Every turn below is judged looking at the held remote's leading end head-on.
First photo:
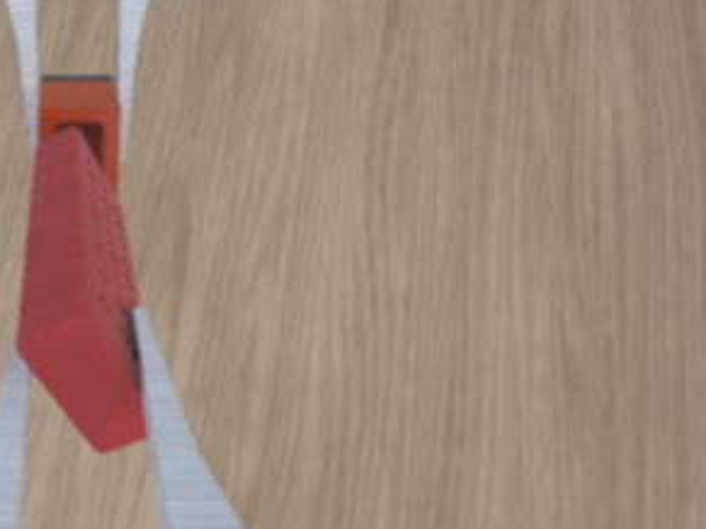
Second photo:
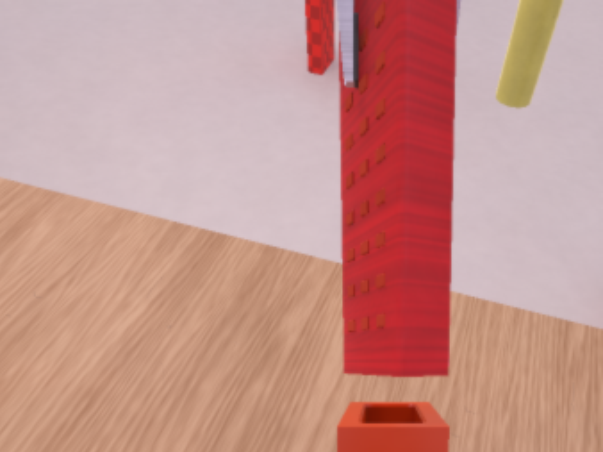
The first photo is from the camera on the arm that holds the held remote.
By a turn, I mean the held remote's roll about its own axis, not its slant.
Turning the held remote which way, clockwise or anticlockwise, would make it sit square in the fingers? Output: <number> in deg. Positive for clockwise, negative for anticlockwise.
-28.2
